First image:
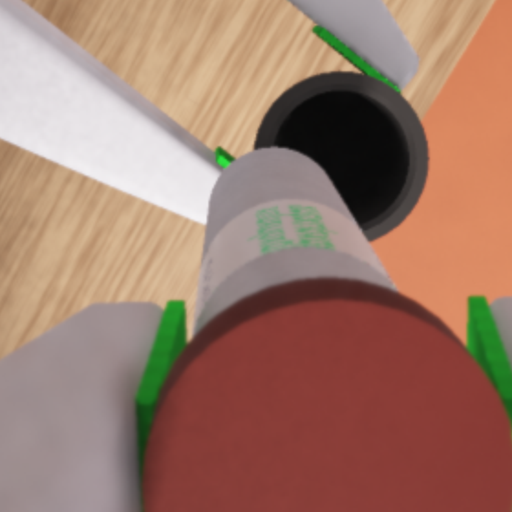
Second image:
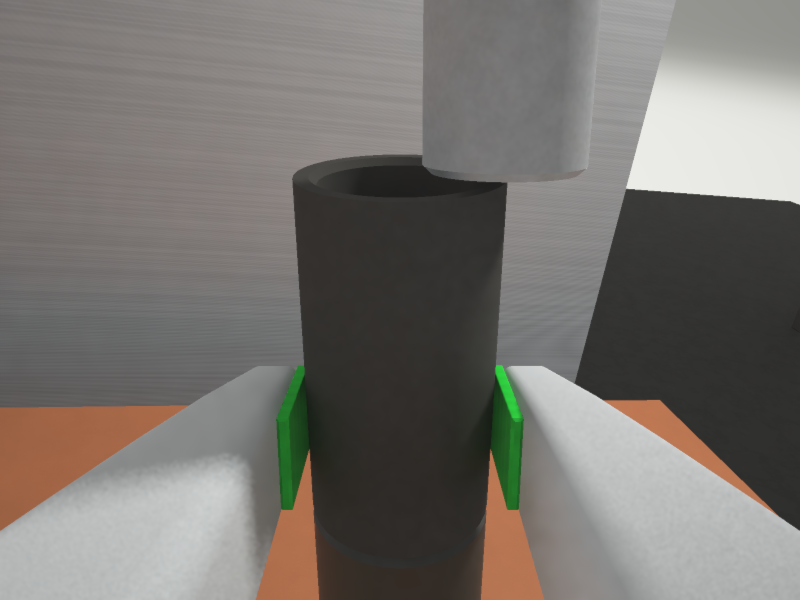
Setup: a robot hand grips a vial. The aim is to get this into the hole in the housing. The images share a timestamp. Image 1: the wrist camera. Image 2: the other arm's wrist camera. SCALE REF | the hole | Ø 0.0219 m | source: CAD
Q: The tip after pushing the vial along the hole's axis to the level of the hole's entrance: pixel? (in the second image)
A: [502, 180]

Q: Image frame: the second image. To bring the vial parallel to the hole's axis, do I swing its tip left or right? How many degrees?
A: left, 0.6°

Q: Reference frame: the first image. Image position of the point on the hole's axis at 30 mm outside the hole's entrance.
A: [344, 172]

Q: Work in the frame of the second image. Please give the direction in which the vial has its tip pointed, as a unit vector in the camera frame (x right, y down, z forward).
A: [0.00, 0.95, 0.30]

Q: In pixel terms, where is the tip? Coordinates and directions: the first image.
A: [273, 211]

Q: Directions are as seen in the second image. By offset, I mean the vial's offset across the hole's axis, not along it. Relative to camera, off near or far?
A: Near

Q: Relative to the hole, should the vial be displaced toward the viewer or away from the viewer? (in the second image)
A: Away from the viewer

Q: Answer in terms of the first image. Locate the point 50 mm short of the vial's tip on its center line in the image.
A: [287, 278]

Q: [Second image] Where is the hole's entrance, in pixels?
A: [399, 174]

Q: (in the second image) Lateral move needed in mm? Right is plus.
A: -13.2 mm

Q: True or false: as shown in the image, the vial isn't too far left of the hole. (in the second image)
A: True

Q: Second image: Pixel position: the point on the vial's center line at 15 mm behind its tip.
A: [509, 44]

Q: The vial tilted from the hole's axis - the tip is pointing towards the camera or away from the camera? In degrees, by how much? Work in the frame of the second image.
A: towards, 5.3°

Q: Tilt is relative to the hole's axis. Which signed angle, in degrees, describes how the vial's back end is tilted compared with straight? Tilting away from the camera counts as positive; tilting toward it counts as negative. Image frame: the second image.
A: +5.3°

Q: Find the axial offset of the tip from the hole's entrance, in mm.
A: 1.0 mm

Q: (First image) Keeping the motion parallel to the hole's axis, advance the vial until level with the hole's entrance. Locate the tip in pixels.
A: [273, 210]

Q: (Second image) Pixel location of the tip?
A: [503, 172]

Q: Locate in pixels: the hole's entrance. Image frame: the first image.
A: [340, 159]

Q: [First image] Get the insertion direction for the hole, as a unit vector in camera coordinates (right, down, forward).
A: [-0.01, -0.08, 1.00]

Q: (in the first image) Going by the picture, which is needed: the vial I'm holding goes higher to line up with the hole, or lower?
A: higher

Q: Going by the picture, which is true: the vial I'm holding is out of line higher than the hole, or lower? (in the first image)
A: lower
